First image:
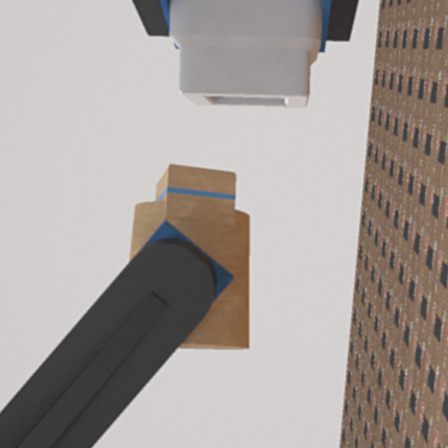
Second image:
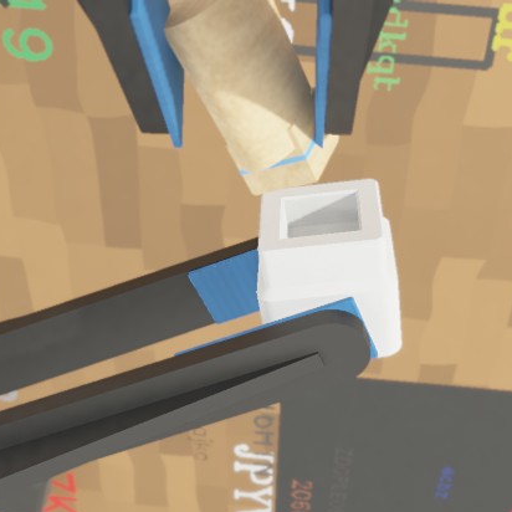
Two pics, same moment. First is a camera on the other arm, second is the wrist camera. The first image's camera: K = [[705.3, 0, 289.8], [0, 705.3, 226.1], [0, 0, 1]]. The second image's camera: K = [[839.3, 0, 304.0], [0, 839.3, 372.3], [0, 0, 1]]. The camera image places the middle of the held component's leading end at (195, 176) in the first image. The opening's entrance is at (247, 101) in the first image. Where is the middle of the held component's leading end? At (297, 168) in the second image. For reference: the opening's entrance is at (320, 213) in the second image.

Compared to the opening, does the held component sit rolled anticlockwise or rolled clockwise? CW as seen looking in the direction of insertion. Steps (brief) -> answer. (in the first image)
Across its leading end, its midline runs from (164, 172) to (226, 180)
Matched to the opening, that would run from (163, 176) to (227, 177)
So it's rolled about 20° clockwise
So: clockwise
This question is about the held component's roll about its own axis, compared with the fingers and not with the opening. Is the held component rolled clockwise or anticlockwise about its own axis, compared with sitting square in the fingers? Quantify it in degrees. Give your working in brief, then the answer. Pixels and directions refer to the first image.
Across its leading end, its midline runs from (164, 172) to (226, 180)
Square in the fingers, that would run from (163, 176) to (227, 177)
So it's rolled about 20° clockwise
So: clockwise, 20 degrees
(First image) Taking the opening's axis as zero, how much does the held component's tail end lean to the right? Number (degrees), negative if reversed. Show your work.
Leading end at (195, 176)
20 mm back along its center line: (188, 296)
If it were straight, that would be at (193, 295)
The difference has a component of 3.1 px to the left
At about 6.15 px/mm, that's 3.1 / 6.15 = 0.5 mm
Its tail end leans asin(0.5 / 20) = 1° that way, so its leading end points to the right
So: -1
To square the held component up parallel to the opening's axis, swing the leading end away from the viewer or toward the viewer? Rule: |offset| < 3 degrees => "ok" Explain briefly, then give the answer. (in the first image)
If it were straight, the held component would be seen about 90° from end-on
It's seen about 73° from end-on
Its tail end leans 90 - 73 = 17° toward the viewer, so its leading end points away from the viewer
So: toward
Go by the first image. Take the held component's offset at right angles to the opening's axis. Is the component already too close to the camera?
Yes
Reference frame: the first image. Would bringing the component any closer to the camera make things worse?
Yes
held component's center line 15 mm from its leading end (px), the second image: (251, 78)
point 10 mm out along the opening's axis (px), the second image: (313, 158)
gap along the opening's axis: 12.9 mm
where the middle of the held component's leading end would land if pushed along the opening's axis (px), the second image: (307, 241)
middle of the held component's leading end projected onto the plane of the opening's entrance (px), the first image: (196, 98)
